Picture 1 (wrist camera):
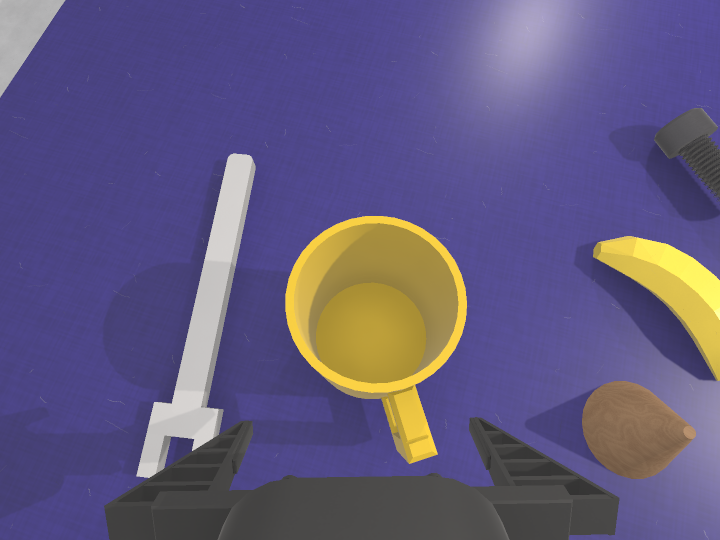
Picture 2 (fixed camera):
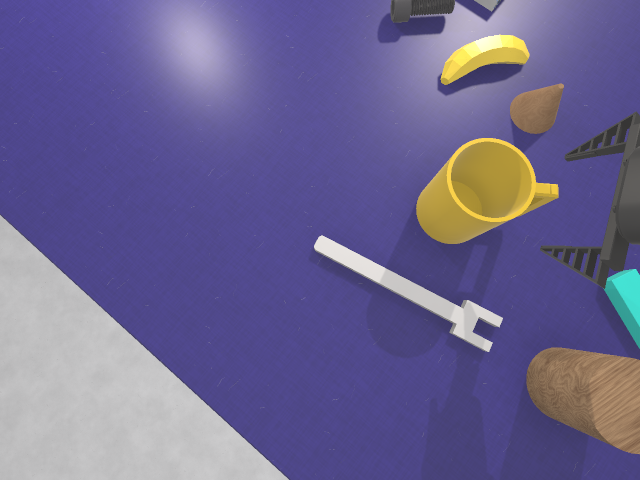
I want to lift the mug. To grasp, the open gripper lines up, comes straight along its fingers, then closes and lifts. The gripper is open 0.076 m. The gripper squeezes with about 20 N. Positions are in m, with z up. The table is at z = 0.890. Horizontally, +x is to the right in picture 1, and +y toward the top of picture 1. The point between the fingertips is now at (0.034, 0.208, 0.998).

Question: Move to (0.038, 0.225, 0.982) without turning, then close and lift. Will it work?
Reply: No.

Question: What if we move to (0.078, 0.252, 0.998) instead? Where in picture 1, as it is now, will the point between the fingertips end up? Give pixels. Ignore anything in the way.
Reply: (477, 303)

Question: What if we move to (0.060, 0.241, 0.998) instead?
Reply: (431, 332)

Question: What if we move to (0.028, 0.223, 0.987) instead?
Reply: (345, 384)
